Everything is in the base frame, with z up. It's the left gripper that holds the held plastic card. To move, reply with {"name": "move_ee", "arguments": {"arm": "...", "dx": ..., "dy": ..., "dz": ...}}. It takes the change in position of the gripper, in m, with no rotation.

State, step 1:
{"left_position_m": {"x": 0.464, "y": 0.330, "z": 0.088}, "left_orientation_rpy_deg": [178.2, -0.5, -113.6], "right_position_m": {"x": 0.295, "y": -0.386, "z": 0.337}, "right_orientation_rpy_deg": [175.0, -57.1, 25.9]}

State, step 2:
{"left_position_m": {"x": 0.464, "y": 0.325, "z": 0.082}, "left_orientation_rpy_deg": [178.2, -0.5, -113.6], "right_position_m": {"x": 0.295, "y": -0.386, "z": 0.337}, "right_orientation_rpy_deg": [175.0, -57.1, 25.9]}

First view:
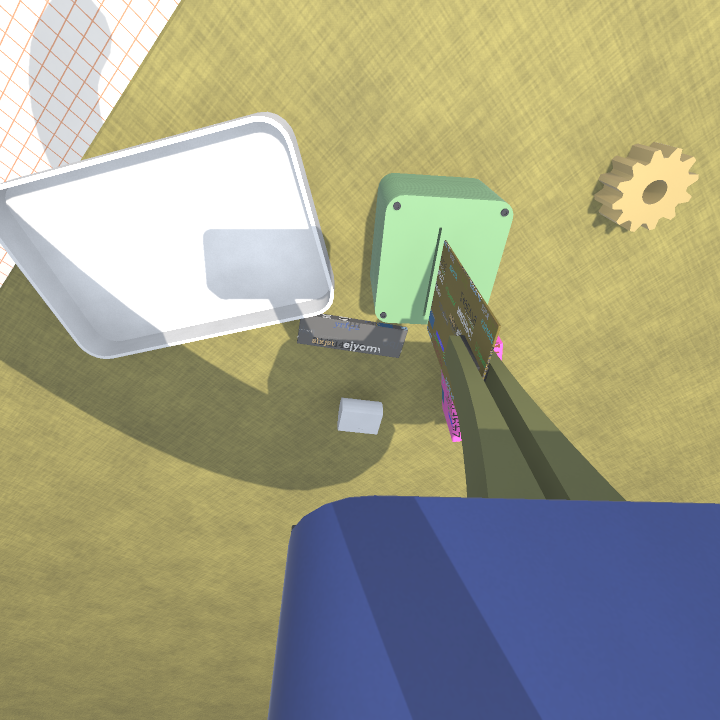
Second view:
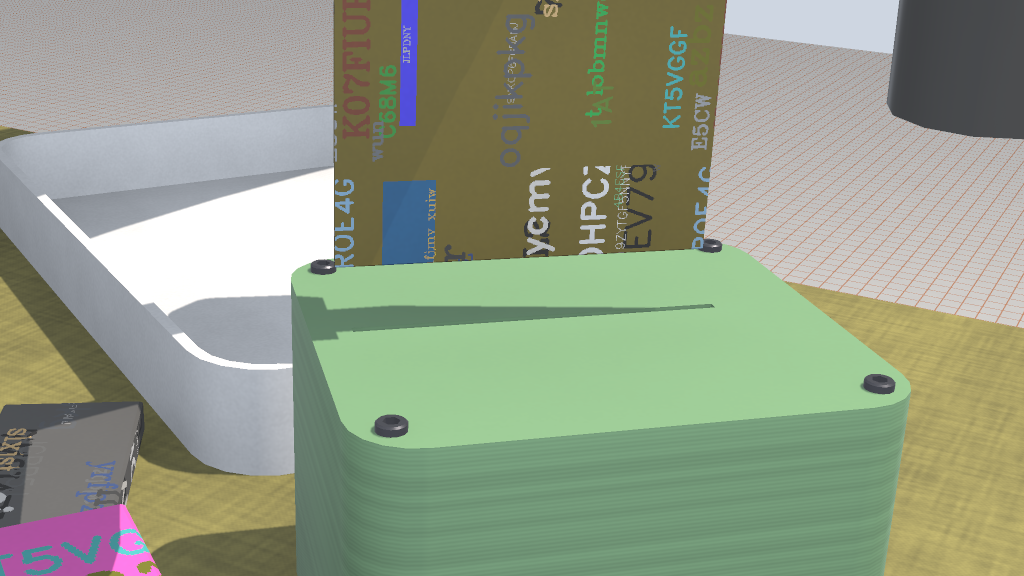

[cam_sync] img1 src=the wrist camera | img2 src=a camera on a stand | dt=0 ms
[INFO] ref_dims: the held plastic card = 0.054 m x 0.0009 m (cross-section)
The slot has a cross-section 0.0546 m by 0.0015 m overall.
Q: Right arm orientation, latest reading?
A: [175.0, -57.1, 25.9]
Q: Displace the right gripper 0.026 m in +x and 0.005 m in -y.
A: {"name": "move_ee", "arguments": {"arm": "right", "dx": 0.026, "dy": -0.005, "dz": 0.000}}
